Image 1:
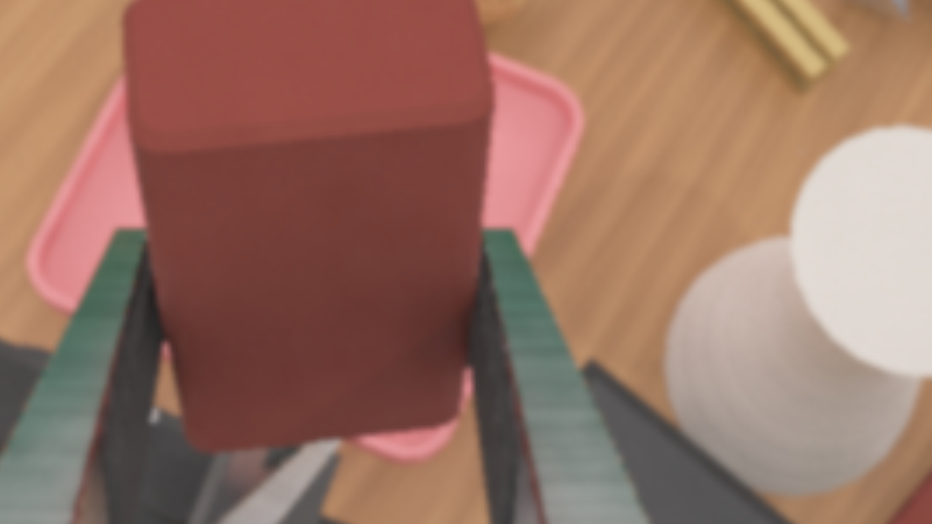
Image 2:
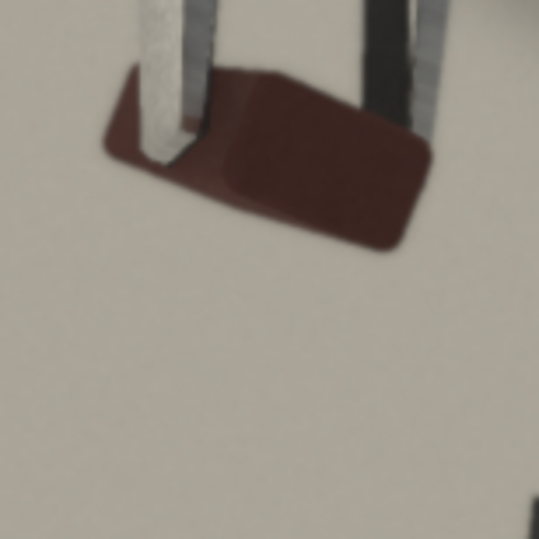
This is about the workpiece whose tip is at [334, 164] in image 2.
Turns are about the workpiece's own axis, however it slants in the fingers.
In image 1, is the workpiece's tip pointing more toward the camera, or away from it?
Away
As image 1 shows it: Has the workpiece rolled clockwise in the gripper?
No
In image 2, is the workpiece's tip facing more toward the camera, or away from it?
Toward
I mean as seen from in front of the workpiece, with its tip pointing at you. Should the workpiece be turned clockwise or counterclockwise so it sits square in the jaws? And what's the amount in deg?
Counterclockwise, 6.8°
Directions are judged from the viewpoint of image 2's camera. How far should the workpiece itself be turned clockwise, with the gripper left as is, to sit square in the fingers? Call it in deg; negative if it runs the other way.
-6.8
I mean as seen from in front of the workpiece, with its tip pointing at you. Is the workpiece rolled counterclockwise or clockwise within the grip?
Clockwise
